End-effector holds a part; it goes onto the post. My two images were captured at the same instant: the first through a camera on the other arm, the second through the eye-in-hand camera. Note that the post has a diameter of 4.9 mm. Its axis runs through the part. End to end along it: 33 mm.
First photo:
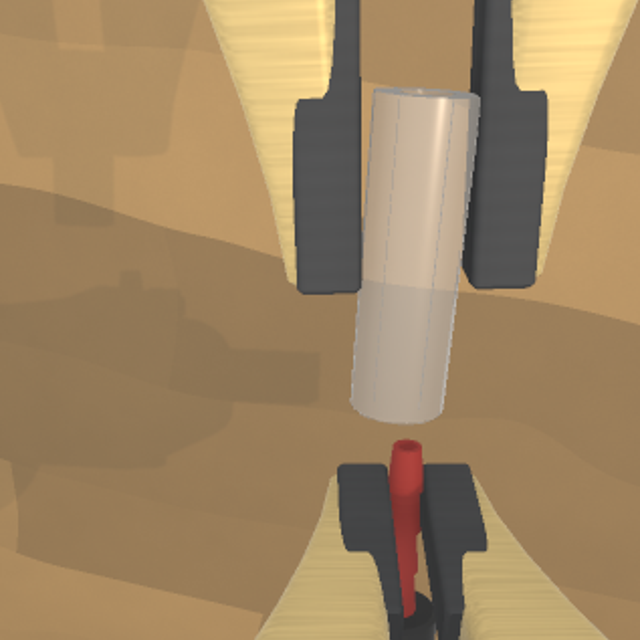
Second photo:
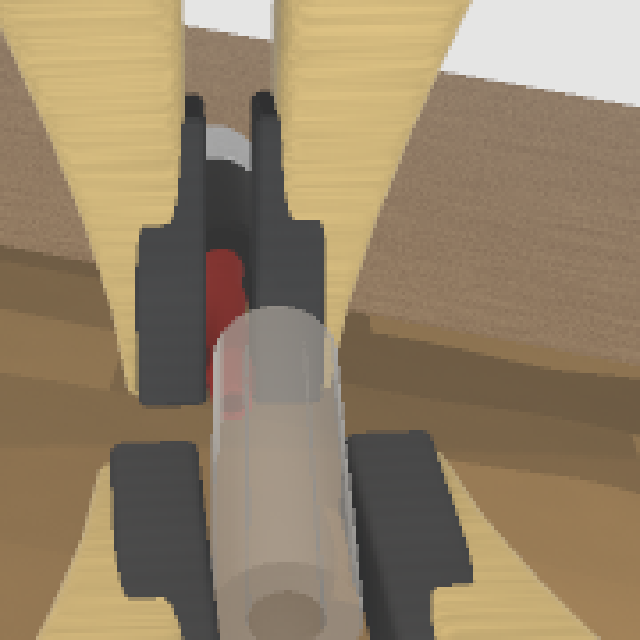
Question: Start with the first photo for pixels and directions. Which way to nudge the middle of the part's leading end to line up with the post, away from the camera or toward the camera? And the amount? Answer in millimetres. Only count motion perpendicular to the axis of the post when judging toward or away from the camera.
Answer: 12.3 mm away

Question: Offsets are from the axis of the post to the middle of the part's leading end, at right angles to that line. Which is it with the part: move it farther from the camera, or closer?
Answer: Move it farther from the camera, 12.3 mm.

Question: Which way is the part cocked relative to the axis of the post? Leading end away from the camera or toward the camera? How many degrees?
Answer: 1° toward

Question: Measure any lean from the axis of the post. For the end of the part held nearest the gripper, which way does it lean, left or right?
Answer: right

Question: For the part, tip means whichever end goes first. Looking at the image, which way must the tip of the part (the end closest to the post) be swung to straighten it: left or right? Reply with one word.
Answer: right

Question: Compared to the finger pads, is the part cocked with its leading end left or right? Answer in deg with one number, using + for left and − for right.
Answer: 5
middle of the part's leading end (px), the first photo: [396, 406]
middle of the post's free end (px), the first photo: [407, 446]
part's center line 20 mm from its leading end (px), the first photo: [413, 228]
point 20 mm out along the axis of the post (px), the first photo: [415, 298]
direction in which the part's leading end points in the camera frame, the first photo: [-0.05, 0.88, 0.46]
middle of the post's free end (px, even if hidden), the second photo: [232, 403]
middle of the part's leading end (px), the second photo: [275, 357]
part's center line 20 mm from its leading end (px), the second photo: [281, 503]
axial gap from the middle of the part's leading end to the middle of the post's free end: 11.2 mm
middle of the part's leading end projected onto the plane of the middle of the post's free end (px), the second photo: [266, 291]
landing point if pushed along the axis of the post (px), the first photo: [392, 492]

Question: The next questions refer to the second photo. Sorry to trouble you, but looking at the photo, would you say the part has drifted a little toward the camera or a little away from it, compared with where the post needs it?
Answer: toward
